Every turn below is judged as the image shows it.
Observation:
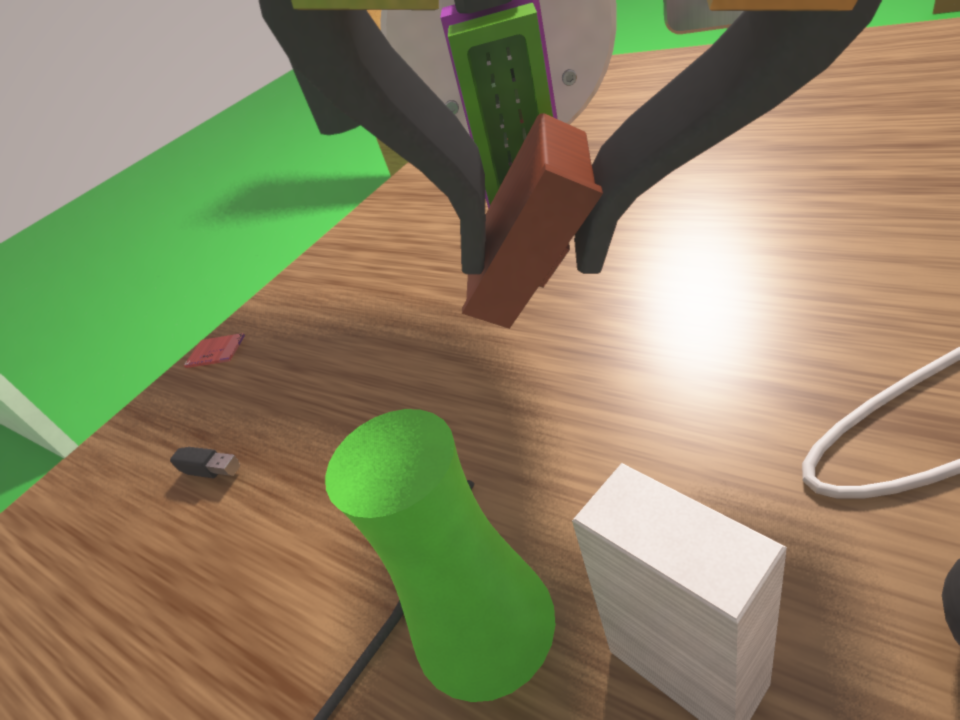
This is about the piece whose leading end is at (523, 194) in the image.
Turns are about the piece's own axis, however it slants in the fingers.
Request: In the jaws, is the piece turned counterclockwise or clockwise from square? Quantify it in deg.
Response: Clockwise, 23.0°
